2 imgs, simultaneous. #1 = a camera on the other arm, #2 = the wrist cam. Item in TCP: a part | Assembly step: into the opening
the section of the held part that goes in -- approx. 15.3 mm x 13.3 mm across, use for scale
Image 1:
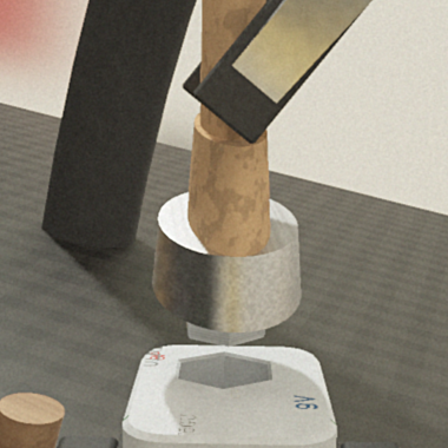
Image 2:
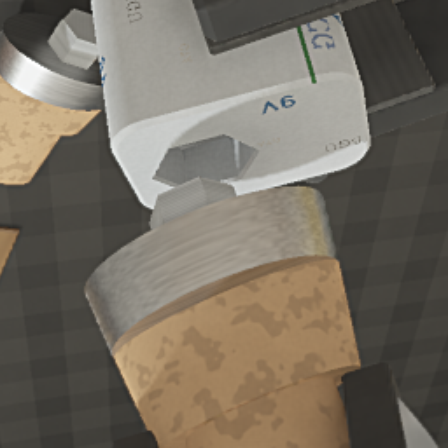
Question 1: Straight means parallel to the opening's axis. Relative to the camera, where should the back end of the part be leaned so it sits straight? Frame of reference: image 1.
Away from the camera
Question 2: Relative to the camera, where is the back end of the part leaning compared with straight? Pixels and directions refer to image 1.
Toward the camera
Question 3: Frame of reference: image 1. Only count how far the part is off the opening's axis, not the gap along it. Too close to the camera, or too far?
Too far.
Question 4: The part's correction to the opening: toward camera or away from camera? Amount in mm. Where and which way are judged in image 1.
Toward camera, 4 mm.
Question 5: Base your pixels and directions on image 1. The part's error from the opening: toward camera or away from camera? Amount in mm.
Away from camera, 4 mm.
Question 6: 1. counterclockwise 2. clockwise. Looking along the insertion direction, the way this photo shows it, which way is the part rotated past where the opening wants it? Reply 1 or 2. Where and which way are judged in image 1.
1
